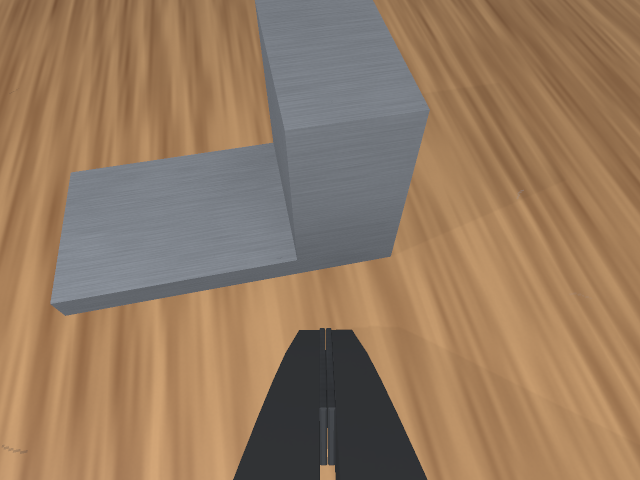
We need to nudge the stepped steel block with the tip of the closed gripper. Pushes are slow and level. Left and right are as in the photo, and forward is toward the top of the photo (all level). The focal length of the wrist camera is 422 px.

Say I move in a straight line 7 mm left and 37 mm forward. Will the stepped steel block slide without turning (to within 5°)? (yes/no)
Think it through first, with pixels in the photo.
The push goes from (325, 351) to (303, 247).
In the photo, it goes mostly up.
The center of mass is at (289, 162). Projected to the push's height, it's at (291, 193).
The push's line passes through the center of mass.
Pushing up, through the center of mass, slides it with almost no turn.
Answer: yes
